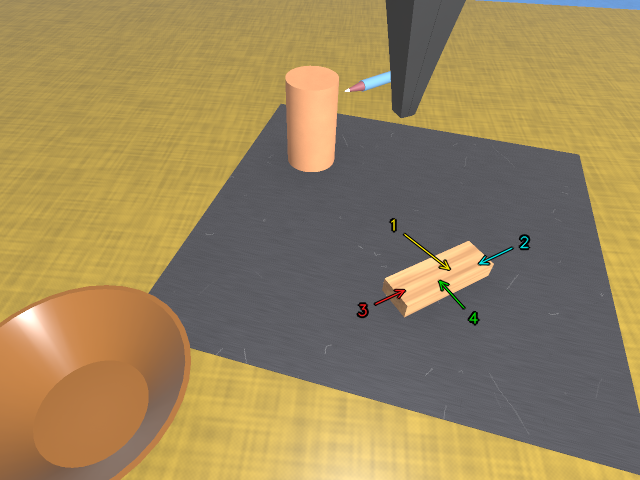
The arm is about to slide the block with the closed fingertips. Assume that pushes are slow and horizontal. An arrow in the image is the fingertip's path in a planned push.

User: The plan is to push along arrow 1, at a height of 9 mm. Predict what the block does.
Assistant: It slides, and turns clockwise by about 20° (seen from above).
